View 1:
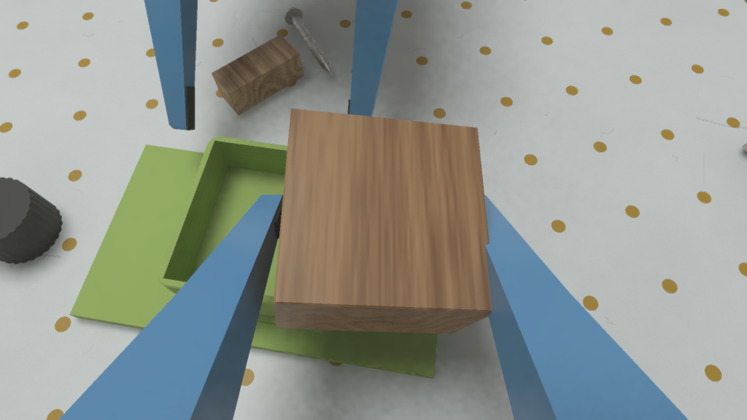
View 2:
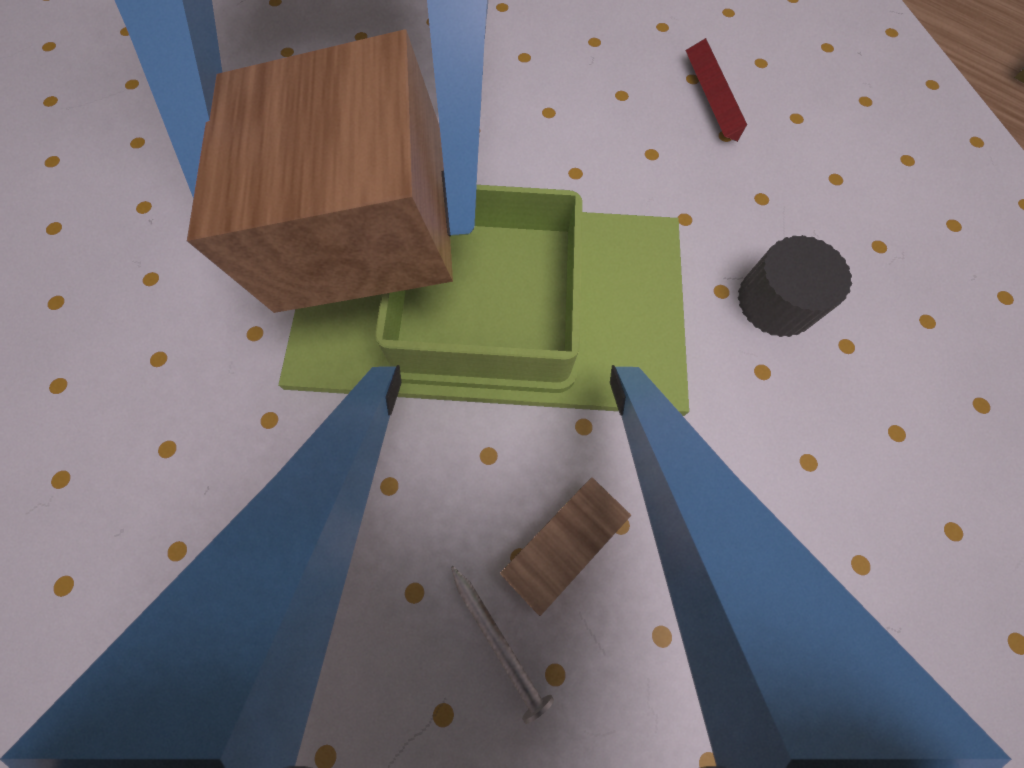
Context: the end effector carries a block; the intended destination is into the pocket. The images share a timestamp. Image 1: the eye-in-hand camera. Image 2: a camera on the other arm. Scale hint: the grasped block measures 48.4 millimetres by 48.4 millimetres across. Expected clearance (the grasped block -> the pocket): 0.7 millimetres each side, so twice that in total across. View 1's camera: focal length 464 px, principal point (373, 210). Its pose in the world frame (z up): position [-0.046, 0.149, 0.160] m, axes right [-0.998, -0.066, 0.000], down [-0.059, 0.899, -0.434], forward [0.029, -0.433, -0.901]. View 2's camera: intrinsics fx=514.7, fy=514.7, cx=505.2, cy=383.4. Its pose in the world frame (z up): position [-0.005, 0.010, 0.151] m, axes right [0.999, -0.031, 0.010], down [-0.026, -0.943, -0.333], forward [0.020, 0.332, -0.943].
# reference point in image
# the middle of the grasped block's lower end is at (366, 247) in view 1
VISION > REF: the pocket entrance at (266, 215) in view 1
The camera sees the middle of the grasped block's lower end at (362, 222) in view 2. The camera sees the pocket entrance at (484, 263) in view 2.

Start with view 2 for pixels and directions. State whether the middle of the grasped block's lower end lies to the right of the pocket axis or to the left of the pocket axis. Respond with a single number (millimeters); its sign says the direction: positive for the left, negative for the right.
30
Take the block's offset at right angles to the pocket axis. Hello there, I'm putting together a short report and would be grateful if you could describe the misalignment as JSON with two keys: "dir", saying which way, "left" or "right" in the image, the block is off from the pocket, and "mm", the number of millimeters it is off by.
{"dir": "left", "mm": 30}
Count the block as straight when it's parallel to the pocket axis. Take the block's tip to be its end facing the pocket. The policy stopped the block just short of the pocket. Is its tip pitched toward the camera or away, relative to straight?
Its tip is pitched toward the camera.
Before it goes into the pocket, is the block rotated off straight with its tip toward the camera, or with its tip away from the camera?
It's rotated with its tip toward the camera.
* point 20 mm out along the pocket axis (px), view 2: (481, 217)
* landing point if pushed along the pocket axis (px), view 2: (367, 233)
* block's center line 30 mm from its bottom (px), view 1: (386, 207)
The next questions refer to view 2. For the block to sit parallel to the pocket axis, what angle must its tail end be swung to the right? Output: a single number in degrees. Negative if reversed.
9
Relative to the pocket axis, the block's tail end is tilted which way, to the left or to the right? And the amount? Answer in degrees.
left, 9 degrees
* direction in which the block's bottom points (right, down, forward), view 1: [-0.17, 0.39, 0.90]
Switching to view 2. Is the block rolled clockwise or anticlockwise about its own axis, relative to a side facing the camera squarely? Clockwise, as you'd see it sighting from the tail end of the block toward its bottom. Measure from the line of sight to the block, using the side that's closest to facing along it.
clockwise
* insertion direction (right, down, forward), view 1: [0.00, 0.43, 0.90]
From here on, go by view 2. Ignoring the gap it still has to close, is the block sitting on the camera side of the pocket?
No
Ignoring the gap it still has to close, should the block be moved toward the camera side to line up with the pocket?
Yes
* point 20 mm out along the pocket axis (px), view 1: (251, 185)
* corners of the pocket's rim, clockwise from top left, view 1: (214, 140), (357, 160), (326, 305), (163, 278)
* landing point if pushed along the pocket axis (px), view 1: (367, 253)
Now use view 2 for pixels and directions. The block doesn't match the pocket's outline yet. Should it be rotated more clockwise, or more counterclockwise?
It should be rotated more clockwise.
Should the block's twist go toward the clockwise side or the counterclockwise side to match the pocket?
clockwise
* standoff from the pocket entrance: 5 mm
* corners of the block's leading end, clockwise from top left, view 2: (286, 171), (443, 138), (453, 282), (274, 313)
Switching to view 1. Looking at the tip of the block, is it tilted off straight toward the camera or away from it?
Away
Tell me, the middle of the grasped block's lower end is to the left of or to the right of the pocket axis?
right
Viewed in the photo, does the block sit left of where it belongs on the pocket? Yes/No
No
